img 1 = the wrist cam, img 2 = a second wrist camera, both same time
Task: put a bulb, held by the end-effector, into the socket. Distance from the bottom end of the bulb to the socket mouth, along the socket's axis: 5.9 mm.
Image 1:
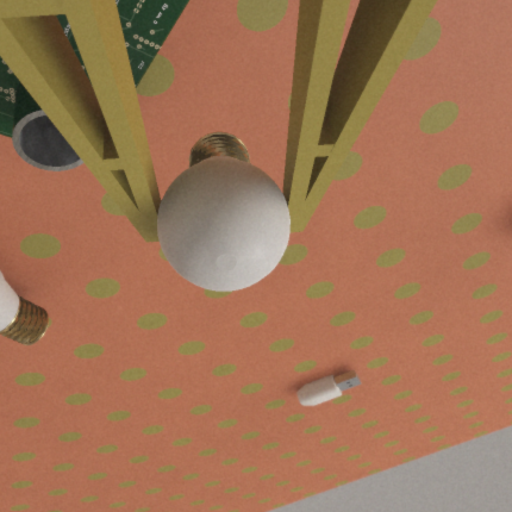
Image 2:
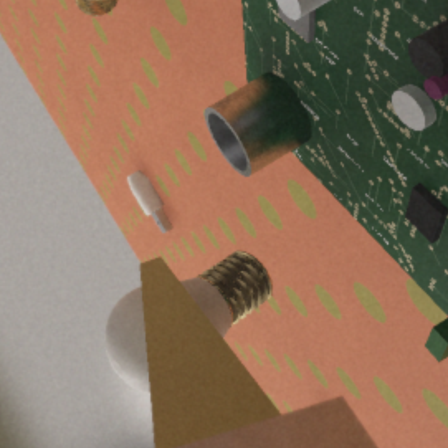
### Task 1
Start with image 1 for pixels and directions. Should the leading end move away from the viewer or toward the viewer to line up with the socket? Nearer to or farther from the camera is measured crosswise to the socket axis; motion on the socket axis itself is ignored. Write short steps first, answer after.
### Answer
Image 1: leading end at (219, 158), socket at (54, 141)
Image 2: leading end at (252, 274), socket at (227, 142)
Let g be the gap along the axis, d the offset away from image 1's camera, and s the offset to the right in image 1
s ≈ 35.7 mm
In image 1 it looks 2.0 mm out along the axis: 0.64 g + 0.75 d - 0.17 s = 2.0
In image 2 it looks 11.3 mm out along the axis: 0.96 g + 0.25 d + 0.12 s = 11.3
Solving: g = 5.8 mm, d = 5.8 mm
Answer: Toward
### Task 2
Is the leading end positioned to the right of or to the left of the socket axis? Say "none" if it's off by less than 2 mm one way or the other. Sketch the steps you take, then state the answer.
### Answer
Leading end at (219, 158), socket at (54, 141)
Gap along the axis ≈ 5.9 mm
Pushed straight in, it lands at (214, 142)
Its miss has a component of 158.2 px to the right
Scale that way ≈ 4.43 px/mm
Offset = 158.2 / 4.43 = 35.7 mm
Answer: Right
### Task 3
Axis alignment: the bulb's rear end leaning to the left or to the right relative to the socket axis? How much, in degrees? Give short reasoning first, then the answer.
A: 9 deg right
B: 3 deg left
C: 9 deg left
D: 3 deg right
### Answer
Leading end at (219, 158)
30 mm back along its center line: (223, 226)
If it were straight, that would be at (248, 260)
The difference has a component of 23.8 px to the left
At about 5.21 px/mm, that's 23.8 / 5.21 = 4.6 mm
Its rear end leans asin(4.6 / 30) = 9° that way, so its leading end points to the right
Answer: C
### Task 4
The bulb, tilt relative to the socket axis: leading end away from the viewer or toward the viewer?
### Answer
Away
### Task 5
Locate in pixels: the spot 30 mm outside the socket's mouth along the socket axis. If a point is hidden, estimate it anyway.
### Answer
(54, 246)
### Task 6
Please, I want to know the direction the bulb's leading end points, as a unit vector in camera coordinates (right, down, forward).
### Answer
[-0.05, -0.54, 0.84]
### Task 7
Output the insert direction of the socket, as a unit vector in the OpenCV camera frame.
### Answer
[-0.20, -0.76, 0.62]
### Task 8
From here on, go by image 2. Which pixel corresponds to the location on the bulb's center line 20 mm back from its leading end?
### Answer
(190, 317)
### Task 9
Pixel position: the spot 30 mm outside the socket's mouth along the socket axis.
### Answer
(107, 213)
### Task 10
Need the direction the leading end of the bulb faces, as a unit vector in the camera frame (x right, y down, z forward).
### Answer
[0.81, -0.44, 0.39]
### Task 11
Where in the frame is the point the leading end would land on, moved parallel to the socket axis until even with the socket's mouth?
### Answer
(273, 262)
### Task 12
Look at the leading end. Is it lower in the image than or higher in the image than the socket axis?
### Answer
Lower
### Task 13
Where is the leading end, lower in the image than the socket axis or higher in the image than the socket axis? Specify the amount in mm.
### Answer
28.2 mm lower
